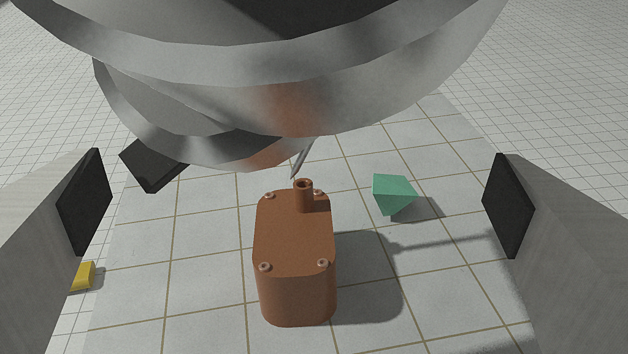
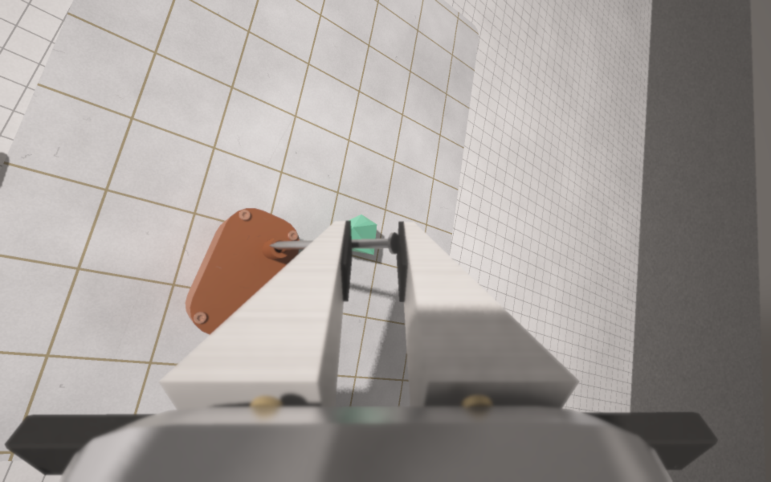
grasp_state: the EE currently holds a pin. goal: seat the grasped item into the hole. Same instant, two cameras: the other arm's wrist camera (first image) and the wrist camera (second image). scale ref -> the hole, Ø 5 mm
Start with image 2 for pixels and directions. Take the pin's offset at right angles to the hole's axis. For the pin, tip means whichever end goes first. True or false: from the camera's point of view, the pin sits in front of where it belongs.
True

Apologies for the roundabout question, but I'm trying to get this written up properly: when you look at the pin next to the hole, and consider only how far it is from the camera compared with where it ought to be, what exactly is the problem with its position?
It's too close to the camera

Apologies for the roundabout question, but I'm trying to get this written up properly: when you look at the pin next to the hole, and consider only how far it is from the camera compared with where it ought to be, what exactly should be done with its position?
Move it farther from the camera

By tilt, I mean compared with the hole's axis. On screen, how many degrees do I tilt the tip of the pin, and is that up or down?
10°, down

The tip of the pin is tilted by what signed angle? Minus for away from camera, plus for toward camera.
+29°

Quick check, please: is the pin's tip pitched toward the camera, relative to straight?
Yes

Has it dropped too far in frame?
No

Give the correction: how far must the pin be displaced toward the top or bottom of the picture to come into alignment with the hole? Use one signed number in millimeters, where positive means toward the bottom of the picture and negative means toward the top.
+1.8 mm
